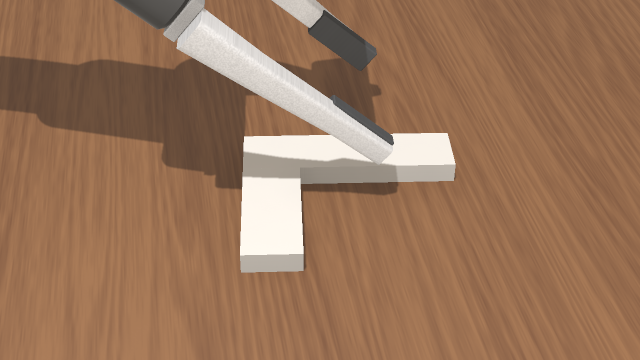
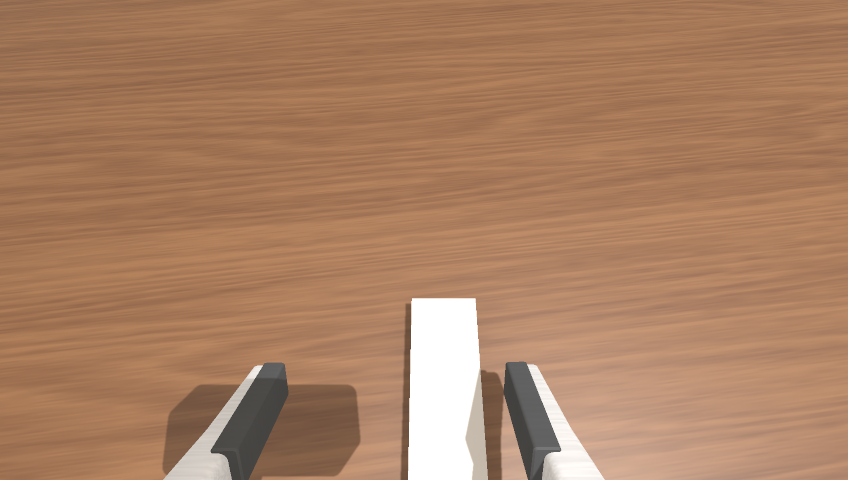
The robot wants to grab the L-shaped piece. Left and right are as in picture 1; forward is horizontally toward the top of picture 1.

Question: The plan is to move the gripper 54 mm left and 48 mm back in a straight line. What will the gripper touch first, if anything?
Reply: Nothing
